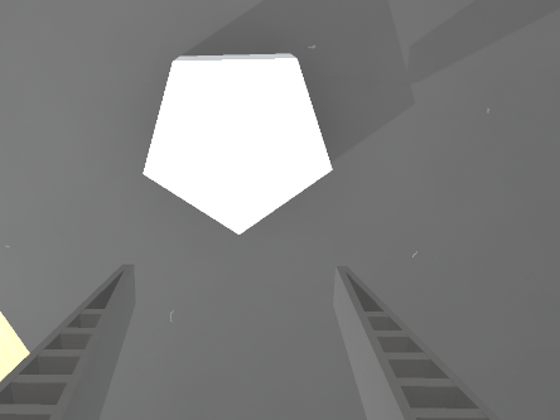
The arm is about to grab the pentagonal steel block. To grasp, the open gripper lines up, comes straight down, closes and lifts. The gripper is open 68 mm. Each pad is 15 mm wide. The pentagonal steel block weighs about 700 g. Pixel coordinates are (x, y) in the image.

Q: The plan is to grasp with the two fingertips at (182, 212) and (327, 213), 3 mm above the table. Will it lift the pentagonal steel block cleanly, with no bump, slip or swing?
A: No
